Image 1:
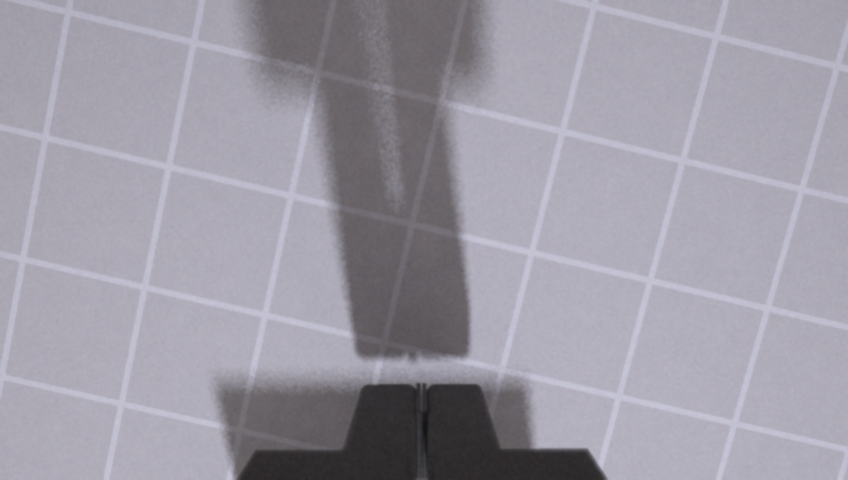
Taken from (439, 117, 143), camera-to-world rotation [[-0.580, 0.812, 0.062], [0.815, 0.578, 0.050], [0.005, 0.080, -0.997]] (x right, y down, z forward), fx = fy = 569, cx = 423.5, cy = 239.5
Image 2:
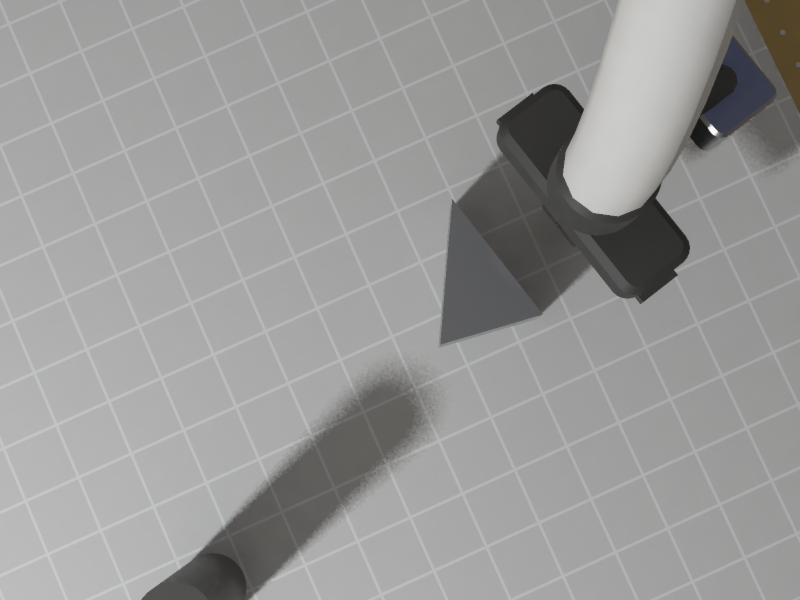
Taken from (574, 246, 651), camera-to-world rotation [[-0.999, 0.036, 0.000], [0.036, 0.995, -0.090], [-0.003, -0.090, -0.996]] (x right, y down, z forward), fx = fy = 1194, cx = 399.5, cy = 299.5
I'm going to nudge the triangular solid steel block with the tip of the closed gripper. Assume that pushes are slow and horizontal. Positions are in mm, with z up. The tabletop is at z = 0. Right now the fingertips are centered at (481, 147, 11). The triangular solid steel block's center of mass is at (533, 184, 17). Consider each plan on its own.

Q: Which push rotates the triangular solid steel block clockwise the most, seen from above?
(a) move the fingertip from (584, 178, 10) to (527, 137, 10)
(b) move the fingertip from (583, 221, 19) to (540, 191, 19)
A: (a)

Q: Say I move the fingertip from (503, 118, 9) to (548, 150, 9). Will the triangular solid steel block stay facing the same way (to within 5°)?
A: No

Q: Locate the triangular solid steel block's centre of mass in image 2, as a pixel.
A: (476, 289)

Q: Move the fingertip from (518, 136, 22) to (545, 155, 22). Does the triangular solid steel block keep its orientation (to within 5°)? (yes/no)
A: no

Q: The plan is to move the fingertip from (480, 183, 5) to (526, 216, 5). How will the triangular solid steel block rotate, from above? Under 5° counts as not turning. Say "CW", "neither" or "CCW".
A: CW

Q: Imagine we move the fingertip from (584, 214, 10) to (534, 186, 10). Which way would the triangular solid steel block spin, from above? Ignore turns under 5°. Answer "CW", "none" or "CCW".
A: CCW
